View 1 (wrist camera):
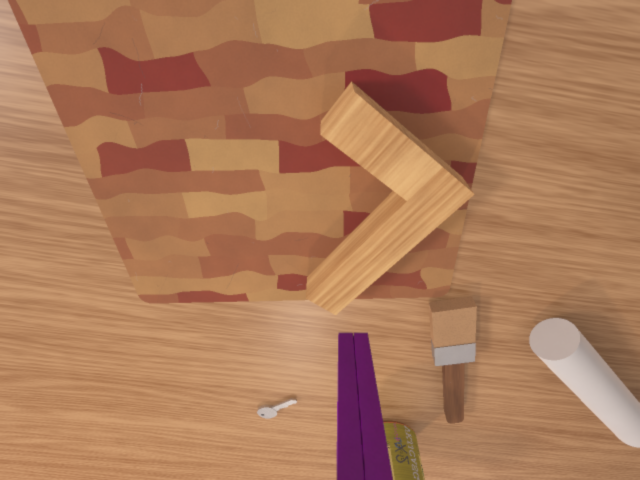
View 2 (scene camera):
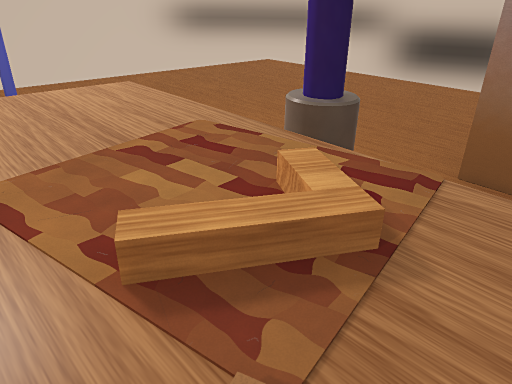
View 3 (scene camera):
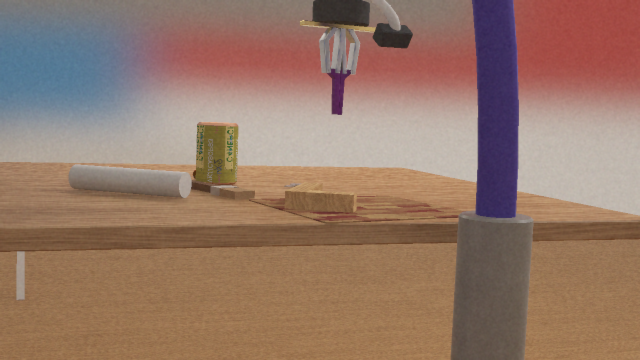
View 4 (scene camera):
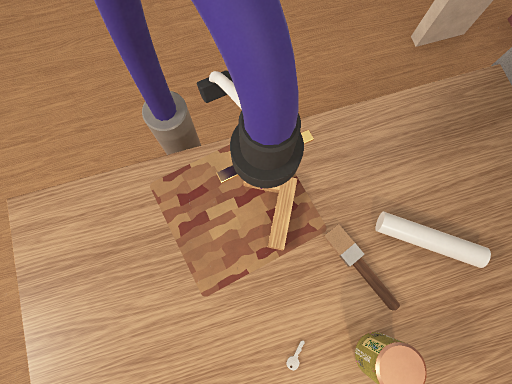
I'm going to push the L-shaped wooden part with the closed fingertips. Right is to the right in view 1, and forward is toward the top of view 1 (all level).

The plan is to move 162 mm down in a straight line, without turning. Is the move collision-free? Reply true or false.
false
